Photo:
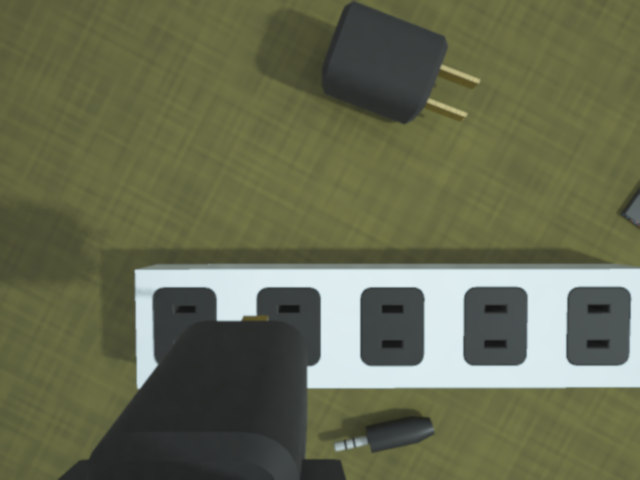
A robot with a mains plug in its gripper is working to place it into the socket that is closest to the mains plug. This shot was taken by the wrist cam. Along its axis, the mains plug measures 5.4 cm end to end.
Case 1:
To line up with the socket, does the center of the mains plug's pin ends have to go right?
yes

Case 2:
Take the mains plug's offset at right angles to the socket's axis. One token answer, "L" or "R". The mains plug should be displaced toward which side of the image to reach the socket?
R

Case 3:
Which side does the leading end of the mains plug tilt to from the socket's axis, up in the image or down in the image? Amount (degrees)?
up, 11°

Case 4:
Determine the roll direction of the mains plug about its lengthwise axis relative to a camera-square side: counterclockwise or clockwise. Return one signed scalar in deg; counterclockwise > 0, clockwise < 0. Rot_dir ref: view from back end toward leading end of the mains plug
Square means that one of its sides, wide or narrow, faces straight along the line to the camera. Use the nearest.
19

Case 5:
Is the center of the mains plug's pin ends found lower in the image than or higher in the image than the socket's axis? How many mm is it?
higher, 6.5 mm

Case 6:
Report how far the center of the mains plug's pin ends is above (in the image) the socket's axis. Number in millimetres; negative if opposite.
6.5

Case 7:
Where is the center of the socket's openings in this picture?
[288, 327]

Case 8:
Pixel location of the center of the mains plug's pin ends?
[257, 340]

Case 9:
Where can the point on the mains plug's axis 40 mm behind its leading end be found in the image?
[218, 457]

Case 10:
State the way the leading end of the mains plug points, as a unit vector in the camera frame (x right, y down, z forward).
[0.00, -0.22, 0.98]

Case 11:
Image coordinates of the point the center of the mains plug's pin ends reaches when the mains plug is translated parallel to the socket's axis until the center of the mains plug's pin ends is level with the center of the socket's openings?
[273, 308]
